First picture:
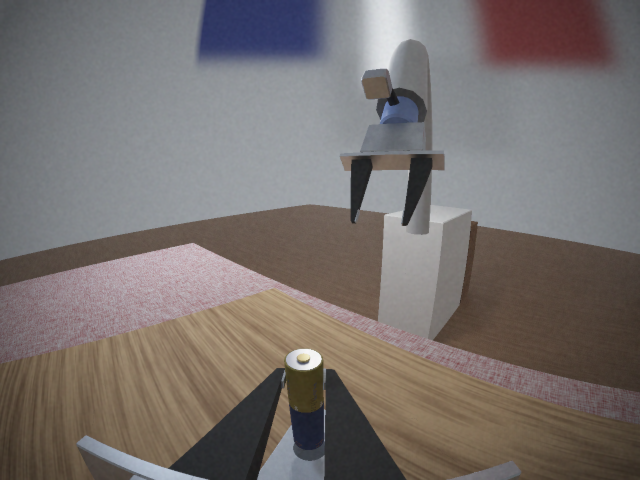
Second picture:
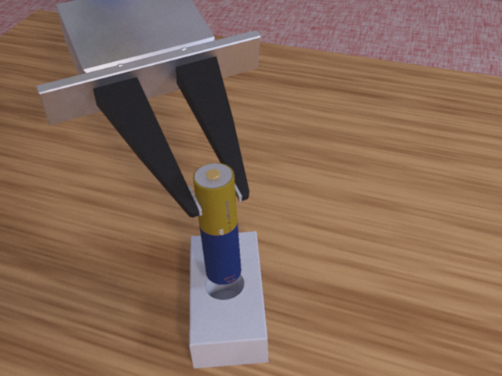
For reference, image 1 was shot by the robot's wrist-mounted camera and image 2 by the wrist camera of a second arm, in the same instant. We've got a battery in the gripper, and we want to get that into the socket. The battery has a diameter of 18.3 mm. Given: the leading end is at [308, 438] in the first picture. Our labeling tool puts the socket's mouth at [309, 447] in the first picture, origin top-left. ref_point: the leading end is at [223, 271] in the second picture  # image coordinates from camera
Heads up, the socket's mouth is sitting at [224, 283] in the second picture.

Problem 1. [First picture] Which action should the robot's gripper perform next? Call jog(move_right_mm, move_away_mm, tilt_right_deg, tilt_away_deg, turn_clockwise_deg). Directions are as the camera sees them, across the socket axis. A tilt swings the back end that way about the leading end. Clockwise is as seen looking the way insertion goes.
jog(0.2, -0.2, 0, 0, 0)
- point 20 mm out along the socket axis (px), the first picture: [308, 429]
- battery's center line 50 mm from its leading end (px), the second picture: [215, 200]
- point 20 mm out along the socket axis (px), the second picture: [221, 258]
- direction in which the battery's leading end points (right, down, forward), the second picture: [0.04, 0.74, 0.67]
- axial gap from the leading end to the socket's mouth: 10.2 mm
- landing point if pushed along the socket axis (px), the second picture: [225, 284]
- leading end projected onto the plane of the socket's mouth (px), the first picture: [309, 447]
